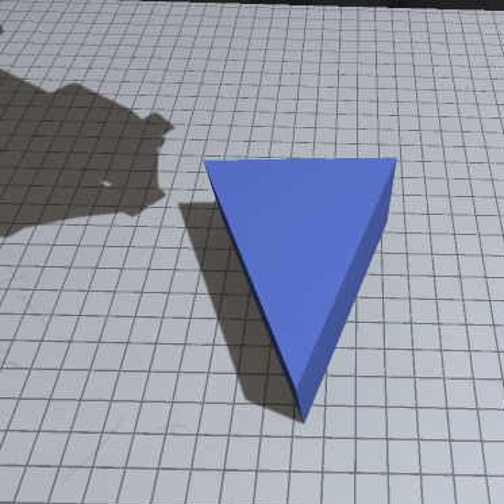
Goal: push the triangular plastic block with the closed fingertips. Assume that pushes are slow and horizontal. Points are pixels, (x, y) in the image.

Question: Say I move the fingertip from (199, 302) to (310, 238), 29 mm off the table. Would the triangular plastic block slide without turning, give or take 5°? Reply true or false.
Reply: true
